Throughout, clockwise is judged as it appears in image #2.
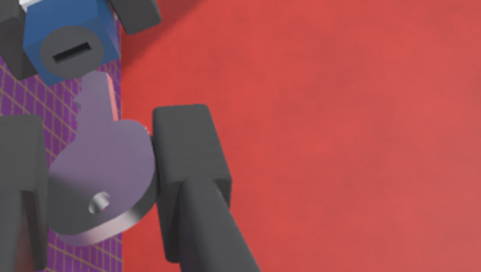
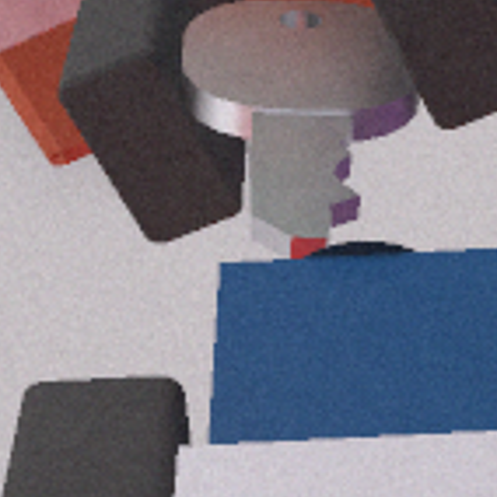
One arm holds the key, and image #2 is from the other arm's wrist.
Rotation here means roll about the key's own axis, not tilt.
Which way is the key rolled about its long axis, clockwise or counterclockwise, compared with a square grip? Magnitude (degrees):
28.0° clockwise
